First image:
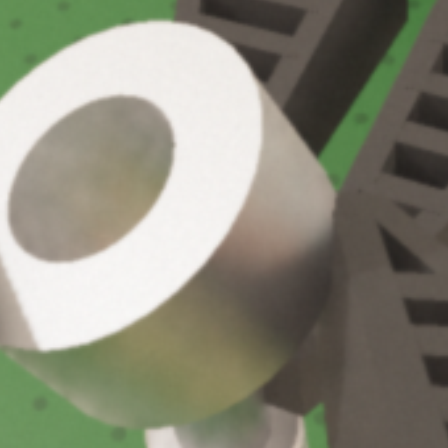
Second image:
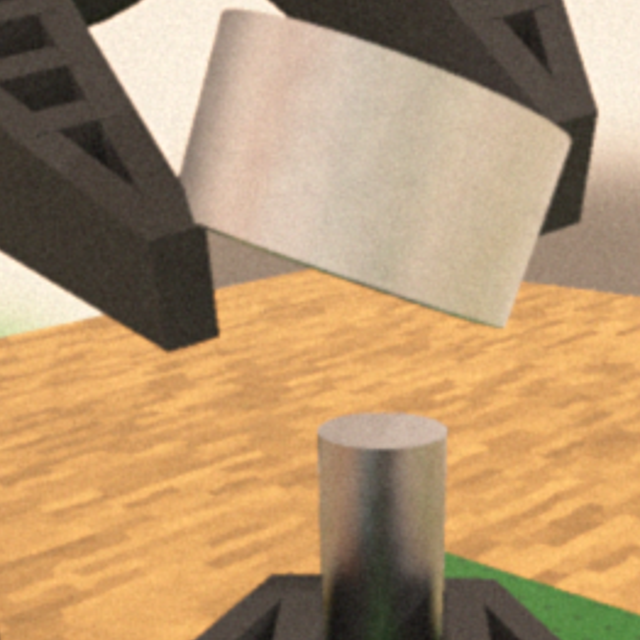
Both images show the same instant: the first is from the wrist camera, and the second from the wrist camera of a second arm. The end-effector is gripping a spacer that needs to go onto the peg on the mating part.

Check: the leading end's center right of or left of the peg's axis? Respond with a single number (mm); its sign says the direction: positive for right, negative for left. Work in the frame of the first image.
+0.7
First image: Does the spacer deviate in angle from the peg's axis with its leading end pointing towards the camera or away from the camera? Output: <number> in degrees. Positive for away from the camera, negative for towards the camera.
-7
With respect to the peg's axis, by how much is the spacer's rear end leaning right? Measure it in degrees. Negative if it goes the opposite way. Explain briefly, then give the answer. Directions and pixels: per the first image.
Leading end at [182, 270]
10 mm back along its center line: [127, 215]
If it were straight, that would be at [165, 211]
The difference has a component of 37.1 px left
At about 11.69 px/mm, that's 37.1 / 11.69 = 3.2 mm
Its rear end leans asin(3.2 / 10) = 19° that way, so its leading end points right
So: -19
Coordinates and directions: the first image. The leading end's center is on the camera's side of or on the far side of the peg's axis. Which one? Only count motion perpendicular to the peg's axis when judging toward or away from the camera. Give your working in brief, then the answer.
The first image: leading end at [182, 270], peg at [183, 298]
The second image: leading end at [340, 271], peg at [382, 429]
Let g be the gap along the axis, d the offset away from the first image's camera, and s the offset to the right in the first image
s ≈ 0.7 mm
In the first image it looks 2.4 mm out along the axis: 0.51 g + 0.86 d = 2.4
In the second image it looks 14.0 mm out along the axis: 0.96 g - 0.21 d - 0.18 s = 14.0
Solving: g = 13.6 mm, d = -5.3 mm
So: Camera's side
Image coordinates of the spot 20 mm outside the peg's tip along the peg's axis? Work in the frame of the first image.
[150, 189]
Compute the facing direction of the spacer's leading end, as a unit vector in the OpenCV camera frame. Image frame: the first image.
[0.50, 0.49, 0.71]
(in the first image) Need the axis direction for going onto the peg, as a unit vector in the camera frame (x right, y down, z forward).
[0.19, 0.52, 0.83]
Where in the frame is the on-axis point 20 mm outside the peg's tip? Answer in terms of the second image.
[382, 199]
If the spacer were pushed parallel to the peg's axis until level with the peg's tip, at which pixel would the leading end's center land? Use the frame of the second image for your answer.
[341, 419]
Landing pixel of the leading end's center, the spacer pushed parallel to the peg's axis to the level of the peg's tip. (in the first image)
[203, 338]
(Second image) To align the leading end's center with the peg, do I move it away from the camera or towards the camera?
Towards
